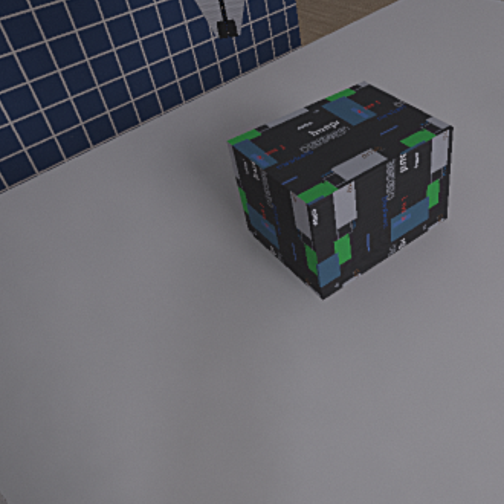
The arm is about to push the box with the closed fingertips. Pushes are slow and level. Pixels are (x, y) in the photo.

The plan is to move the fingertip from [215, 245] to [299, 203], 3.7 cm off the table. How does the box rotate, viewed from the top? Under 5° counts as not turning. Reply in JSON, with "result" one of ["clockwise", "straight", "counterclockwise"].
{"result": "straight"}
